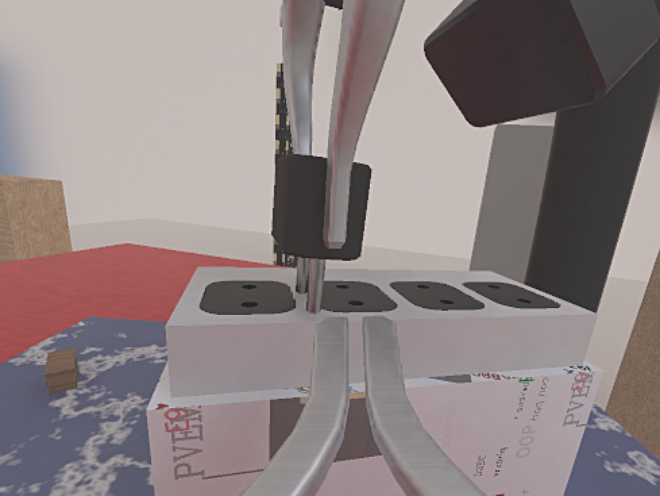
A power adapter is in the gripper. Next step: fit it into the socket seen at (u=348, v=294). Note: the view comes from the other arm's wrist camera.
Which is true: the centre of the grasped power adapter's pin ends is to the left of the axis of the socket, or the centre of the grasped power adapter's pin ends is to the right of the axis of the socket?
left

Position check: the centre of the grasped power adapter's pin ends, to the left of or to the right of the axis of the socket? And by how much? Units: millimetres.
14.0 mm left

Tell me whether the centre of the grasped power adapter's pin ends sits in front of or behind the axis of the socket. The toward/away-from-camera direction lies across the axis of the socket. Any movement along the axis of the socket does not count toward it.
in front

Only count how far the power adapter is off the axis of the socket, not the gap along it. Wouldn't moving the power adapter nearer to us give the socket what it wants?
No

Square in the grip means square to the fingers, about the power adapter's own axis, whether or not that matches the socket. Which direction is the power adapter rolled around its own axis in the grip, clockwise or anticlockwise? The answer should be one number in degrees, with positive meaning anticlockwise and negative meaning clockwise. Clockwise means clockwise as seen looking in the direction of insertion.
0

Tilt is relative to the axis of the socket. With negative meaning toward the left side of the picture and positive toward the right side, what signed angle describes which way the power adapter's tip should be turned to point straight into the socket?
+2°

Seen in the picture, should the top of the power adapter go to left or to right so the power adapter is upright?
left

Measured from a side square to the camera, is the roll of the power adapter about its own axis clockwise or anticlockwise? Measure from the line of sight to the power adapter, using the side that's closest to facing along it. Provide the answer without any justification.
anticlockwise

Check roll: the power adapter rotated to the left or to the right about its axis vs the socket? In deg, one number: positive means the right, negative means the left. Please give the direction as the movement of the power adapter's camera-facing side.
2
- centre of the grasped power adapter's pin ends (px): [307, 301]
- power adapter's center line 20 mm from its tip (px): [312, 239]
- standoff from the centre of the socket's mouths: 1.5 mm
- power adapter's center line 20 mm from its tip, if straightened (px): [309, 239]
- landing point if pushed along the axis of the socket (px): [306, 306]
